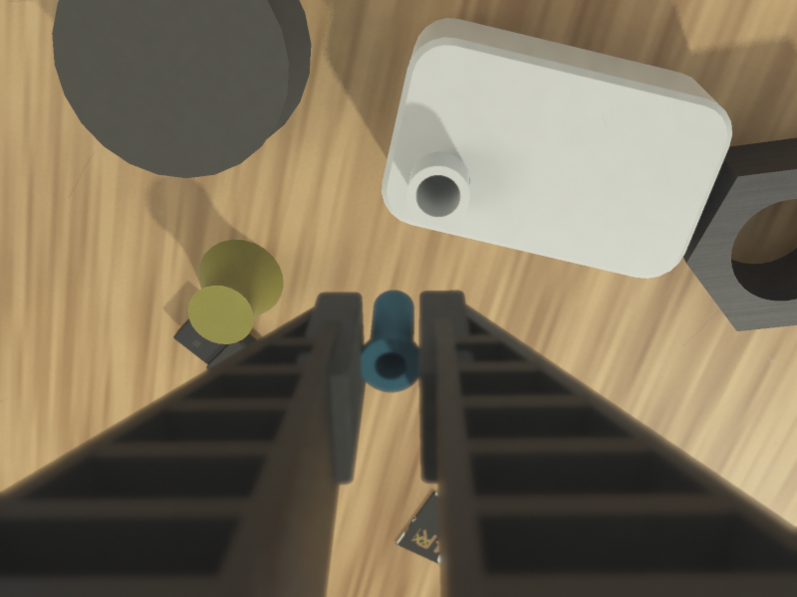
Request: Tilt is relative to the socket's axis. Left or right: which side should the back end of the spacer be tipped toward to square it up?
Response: Left

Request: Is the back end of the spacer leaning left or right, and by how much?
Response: Right, 3.2°

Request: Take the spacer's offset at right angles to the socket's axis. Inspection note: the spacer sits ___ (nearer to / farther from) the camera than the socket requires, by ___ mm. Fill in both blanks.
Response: Farther from, 5.9 mm

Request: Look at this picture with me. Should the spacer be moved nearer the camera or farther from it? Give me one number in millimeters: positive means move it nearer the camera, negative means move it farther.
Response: +5.9 mm

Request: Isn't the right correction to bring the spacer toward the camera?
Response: Yes

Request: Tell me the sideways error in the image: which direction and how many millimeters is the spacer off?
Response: Left, 5.2 mm

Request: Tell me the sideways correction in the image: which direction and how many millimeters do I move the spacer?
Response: Right, 5.2 mm
